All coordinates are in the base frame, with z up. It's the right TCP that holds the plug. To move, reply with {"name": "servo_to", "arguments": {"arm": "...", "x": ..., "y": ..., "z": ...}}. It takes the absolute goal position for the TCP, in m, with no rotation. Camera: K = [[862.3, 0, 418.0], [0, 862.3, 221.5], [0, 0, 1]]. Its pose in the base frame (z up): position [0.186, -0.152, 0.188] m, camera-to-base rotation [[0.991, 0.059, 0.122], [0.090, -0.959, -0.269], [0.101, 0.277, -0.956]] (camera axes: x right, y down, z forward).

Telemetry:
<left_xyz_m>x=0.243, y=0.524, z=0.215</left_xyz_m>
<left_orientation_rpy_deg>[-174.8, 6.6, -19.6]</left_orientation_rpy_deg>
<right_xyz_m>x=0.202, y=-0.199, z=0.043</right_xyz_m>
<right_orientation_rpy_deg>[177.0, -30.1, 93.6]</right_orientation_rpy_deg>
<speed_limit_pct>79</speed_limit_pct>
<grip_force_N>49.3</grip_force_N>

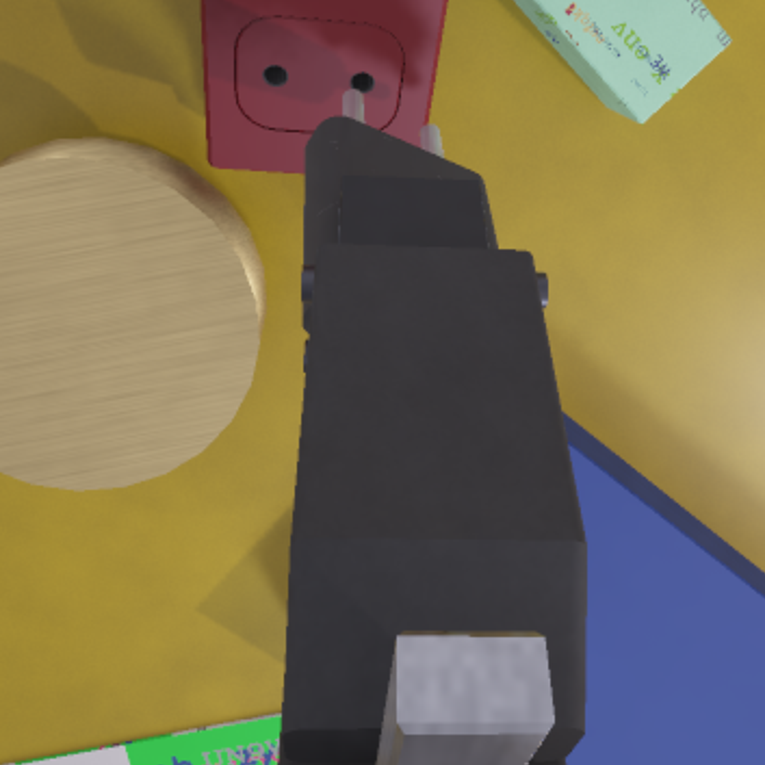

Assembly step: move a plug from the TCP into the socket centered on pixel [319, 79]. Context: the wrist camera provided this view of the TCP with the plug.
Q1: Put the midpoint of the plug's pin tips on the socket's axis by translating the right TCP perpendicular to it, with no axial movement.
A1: {"name": "servo_to", "arguments": {"arm": "right", "x": 0.186, "y": -0.198, "z": 0.043}}
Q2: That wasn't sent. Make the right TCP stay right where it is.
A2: {"name": "servo_to", "arguments": {"arm": "right", "x": 0.202, "y": -0.199, "z": 0.043}}
